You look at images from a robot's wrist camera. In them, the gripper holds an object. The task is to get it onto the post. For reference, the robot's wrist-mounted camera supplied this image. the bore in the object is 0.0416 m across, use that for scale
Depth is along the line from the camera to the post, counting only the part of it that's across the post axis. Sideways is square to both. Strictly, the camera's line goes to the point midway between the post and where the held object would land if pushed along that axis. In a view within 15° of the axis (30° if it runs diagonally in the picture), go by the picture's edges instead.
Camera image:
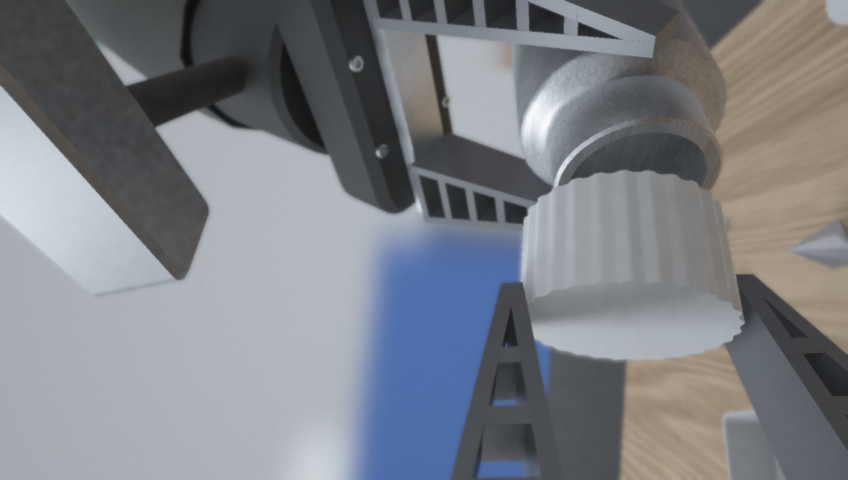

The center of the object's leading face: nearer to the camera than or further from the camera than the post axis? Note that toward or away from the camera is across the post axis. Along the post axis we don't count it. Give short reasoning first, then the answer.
Leading end at (617, 228), post at (635, 184)
Gap along the axis ≈ 10.1 mm
Pushed straight on, it lands at (609, 199)
Its miss has a component of 7.9 px further from the camera
Scale that way ≈ 2.62 px/mm
Offset = 7.9 / 2.62 = 3.0 mm
Answer: Further
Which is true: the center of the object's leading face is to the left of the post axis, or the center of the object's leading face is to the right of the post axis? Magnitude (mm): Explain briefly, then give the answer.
Leading end at (617, 228), post at (635, 184)
Gap along the axis ≈ 10.1 mm
Pushed straight on, it lands at (609, 199)
Its miss has a component of 28.5 px to the left
Scale that way ≈ 4.24 px/mm
Offset = 28.5 / 4.24 = 6.7 mm
Answer: 6.7 mm left
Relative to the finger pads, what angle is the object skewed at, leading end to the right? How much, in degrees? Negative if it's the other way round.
+10
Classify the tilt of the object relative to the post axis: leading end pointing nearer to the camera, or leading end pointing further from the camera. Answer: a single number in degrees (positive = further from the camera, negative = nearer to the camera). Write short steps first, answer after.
If it were straight, the object would be seen about 52° from end-on
It's seen about 58° from end-on
Its rear end leans 58 - 52 = 6° further from the camera, so its leading end points nearer to the camera
Answer: -6
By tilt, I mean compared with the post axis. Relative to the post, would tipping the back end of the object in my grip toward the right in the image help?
Yes
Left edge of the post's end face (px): (559, 204)
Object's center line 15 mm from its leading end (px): (620, 283)
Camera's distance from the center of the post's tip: 13.4 cm
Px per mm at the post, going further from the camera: 2.7
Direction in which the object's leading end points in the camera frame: [0.15, -0.85, 0.50]
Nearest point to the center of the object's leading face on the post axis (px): (644, 213)
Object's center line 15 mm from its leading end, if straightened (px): (629, 278)
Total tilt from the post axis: 10 degrees
